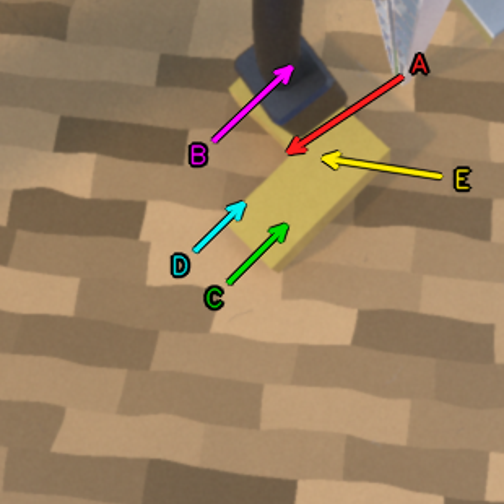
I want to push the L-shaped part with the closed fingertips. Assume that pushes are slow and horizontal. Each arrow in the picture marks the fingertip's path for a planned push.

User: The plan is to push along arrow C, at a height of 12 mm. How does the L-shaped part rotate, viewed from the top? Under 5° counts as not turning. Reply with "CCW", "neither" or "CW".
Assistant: CCW
